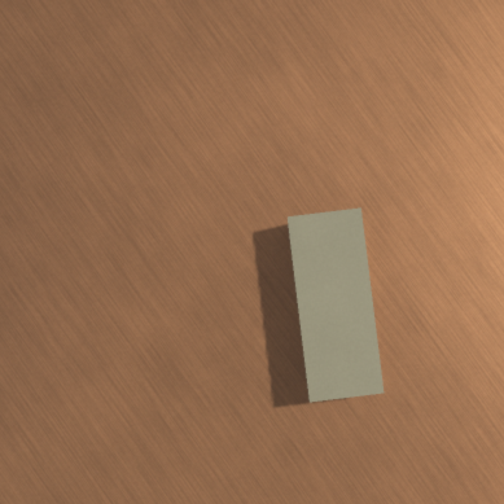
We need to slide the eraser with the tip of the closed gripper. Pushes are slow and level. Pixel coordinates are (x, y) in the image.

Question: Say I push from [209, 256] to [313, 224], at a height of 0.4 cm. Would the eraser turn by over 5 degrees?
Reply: Yes.

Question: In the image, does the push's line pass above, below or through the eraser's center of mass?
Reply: Above it

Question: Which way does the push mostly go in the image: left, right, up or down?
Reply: right
